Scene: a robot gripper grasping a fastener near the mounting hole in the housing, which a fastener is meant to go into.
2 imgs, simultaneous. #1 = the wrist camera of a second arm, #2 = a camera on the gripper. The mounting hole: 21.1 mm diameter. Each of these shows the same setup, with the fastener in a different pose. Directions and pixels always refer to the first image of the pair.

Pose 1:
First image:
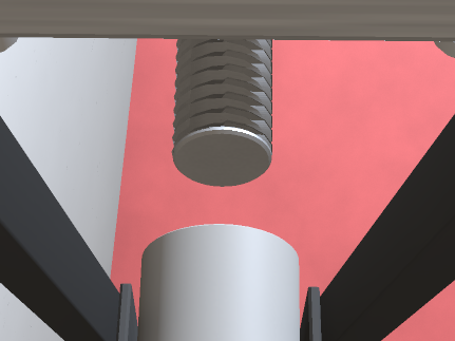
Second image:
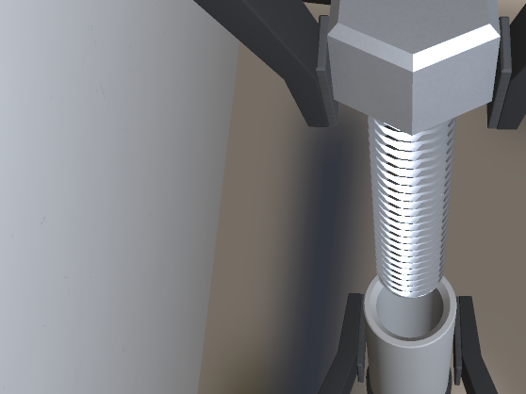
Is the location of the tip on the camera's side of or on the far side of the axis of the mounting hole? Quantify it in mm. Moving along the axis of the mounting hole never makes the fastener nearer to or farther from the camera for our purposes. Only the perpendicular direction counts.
0 mm
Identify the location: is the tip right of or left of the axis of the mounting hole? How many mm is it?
0 mm
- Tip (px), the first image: x=222, y=161
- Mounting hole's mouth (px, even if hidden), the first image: x=220, y=261

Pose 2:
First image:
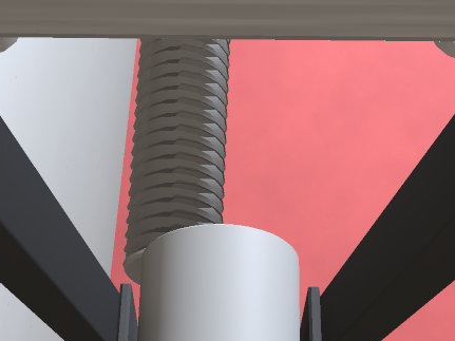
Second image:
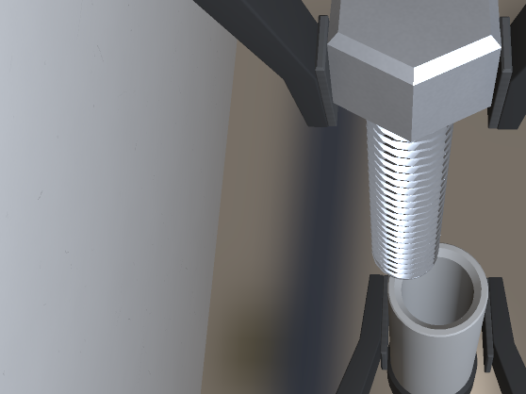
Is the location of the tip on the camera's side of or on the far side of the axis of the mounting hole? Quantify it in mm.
Far side, 11 mm
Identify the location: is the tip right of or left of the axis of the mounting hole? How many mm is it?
Left, 9 mm
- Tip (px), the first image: x=171, y=273
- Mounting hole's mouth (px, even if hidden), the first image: x=220, y=261
